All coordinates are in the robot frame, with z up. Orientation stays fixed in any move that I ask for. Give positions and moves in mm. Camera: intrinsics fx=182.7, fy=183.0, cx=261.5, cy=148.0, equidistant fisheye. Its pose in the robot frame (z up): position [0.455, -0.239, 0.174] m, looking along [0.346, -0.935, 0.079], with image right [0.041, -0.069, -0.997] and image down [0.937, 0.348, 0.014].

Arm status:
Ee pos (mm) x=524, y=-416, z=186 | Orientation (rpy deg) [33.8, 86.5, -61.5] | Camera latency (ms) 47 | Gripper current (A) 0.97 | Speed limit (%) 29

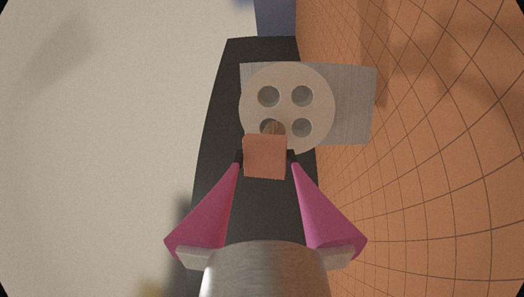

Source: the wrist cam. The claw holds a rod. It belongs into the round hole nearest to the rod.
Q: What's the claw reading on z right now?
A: 186
